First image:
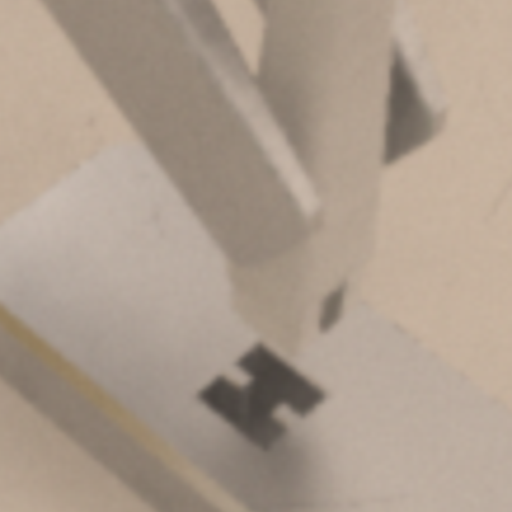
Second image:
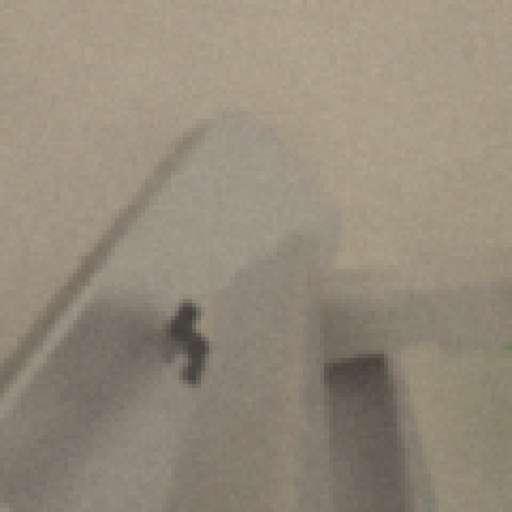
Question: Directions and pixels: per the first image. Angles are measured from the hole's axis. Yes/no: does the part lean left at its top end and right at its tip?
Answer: yes
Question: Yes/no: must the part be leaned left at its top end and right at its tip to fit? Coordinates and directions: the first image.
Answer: no
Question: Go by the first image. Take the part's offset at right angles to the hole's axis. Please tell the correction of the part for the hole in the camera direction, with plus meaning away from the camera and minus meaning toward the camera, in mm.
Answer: -1.6 mm
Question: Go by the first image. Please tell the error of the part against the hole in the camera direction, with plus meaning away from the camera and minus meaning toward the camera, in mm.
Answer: +1.6 mm
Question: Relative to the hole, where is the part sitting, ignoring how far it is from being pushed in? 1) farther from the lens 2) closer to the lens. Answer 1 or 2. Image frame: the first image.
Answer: 1
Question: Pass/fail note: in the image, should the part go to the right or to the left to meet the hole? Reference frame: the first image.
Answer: To the left
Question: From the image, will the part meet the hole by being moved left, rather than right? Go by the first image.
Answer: Yes
